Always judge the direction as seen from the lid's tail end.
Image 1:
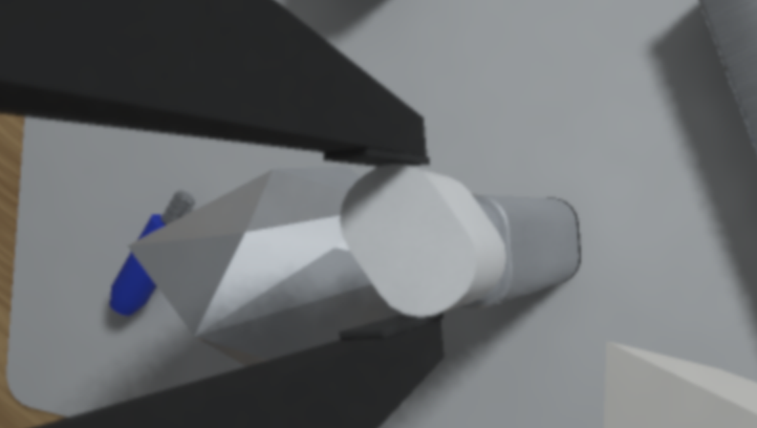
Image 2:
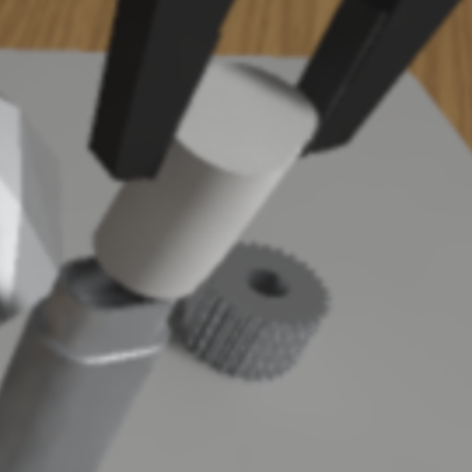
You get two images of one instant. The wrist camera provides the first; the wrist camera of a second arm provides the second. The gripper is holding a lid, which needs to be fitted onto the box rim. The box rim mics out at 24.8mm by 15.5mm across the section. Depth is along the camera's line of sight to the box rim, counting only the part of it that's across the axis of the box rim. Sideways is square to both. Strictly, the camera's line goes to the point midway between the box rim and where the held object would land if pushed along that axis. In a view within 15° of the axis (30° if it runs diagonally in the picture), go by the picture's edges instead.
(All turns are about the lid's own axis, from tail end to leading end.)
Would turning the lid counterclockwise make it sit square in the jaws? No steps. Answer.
No

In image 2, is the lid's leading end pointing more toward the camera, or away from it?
Away
